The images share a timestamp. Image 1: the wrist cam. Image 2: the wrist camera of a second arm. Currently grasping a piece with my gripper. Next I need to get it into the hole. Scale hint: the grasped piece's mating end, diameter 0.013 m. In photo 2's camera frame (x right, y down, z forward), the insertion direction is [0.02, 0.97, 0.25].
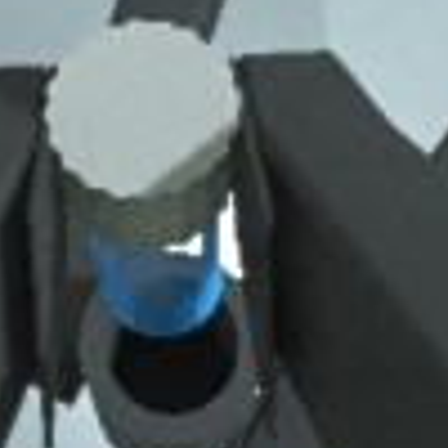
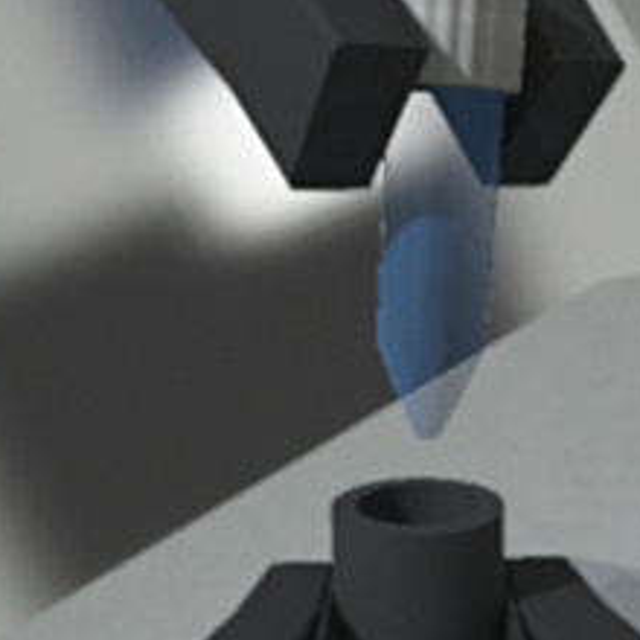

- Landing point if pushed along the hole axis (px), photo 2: (428, 506)
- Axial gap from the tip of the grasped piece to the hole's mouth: 9.3 mm
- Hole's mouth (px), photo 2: (417, 503)
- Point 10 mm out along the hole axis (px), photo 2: (416, 427)
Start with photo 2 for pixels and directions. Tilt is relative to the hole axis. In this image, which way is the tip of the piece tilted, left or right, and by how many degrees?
Left, 3.6 degrees
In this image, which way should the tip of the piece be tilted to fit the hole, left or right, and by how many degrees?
Right, 3.6 degrees
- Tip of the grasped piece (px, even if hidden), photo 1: (166, 310)
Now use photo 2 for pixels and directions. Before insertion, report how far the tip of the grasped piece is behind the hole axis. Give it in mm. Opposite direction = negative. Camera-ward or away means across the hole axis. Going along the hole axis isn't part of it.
-1.2
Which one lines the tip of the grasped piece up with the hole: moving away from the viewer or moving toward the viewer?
Away
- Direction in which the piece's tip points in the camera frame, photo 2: [-0.04, 0.95, 0.30]
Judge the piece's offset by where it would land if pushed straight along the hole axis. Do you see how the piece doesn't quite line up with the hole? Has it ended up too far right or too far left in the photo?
It's ended up too far right.
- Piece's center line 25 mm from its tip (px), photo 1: (156, 228)
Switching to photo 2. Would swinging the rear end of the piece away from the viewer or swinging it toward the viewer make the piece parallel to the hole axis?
Away
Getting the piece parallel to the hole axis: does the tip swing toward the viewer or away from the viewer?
Toward
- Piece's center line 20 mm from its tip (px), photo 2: (435, 273)
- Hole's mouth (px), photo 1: (172, 343)
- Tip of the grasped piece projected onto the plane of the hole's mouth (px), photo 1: (167, 328)
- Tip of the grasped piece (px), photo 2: (427, 435)
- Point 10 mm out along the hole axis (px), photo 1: (171, 324)
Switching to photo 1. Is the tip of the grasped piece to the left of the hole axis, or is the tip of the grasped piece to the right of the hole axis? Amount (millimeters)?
Left, 0.6 mm
